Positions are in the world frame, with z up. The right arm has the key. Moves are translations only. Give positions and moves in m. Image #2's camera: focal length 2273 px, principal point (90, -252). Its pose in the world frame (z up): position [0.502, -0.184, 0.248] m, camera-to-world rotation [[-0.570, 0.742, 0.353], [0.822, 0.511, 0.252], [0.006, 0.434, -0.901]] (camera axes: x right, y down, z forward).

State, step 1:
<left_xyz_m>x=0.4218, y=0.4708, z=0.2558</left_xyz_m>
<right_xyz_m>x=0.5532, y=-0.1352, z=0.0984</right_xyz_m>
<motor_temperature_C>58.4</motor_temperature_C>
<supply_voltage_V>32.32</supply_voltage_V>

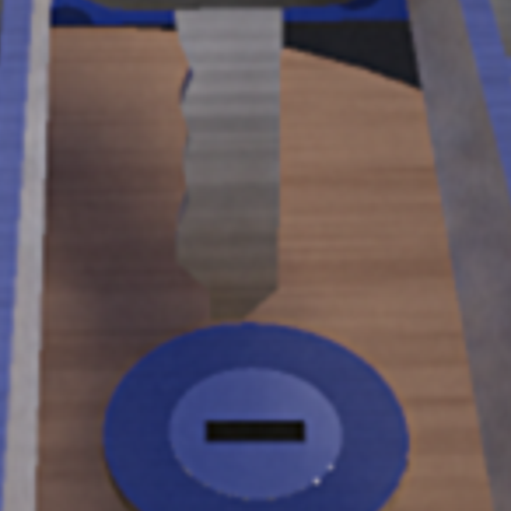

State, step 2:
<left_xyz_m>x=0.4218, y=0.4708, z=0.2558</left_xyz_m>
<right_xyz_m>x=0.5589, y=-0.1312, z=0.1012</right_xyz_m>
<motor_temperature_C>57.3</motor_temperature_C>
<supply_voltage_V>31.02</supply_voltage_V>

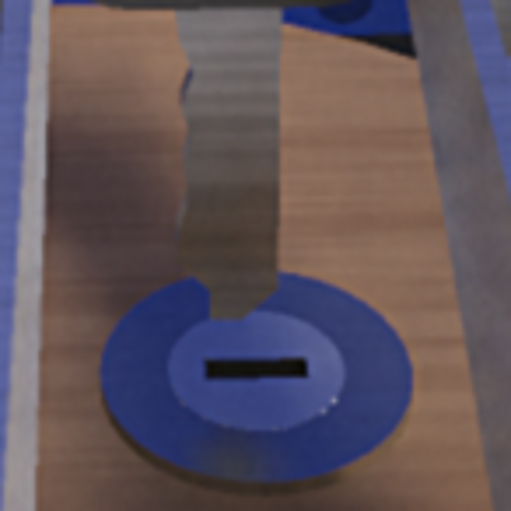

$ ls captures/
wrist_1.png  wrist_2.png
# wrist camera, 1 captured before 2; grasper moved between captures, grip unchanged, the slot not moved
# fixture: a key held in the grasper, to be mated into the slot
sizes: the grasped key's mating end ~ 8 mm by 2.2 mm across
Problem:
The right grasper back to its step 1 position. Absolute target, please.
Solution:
x=0.5532, y=-0.1352, z=0.0984
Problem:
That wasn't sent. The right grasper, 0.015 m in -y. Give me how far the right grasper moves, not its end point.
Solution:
x=0.0000, y=-0.0150, z=0.0000
